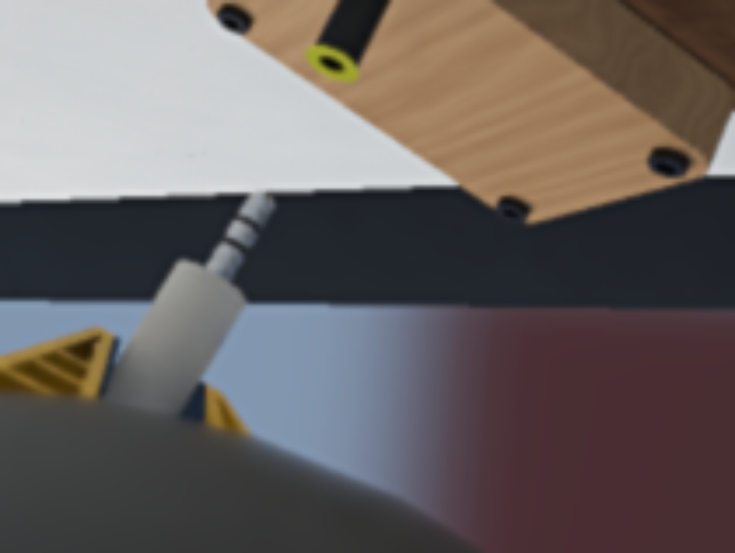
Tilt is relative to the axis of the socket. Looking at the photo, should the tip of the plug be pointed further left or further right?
It should be pointed further left.

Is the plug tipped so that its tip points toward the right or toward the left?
Its tip points toward the right.
